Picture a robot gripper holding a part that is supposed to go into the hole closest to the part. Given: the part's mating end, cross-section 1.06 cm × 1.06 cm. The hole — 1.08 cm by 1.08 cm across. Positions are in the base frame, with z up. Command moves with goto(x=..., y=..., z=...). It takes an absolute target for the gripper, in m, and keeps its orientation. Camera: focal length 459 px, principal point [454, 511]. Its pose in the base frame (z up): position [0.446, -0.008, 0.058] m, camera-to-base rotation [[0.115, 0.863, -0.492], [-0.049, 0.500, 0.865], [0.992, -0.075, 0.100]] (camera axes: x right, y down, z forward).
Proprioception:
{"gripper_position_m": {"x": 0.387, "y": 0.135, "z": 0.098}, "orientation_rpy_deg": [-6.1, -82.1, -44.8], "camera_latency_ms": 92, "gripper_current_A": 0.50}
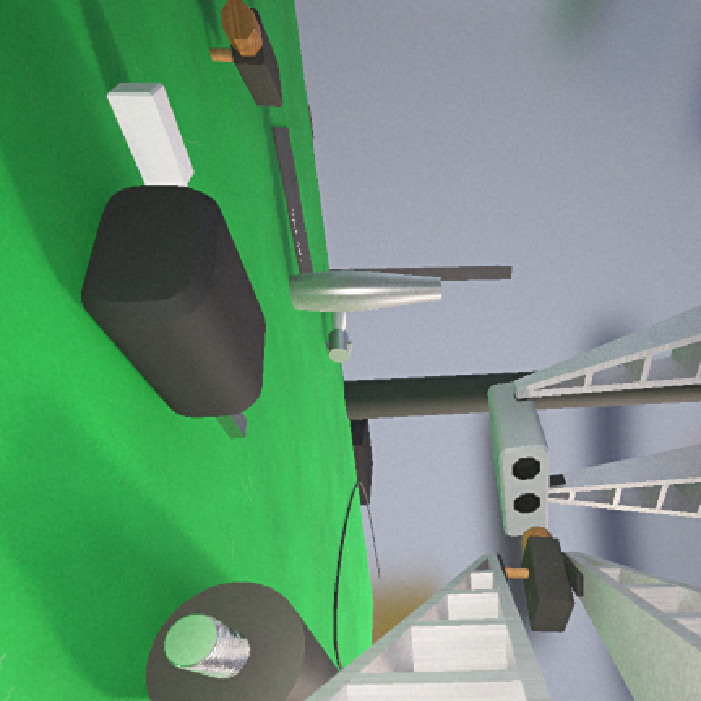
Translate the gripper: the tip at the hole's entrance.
goto(x=0.366, y=0.146, z=0.101)
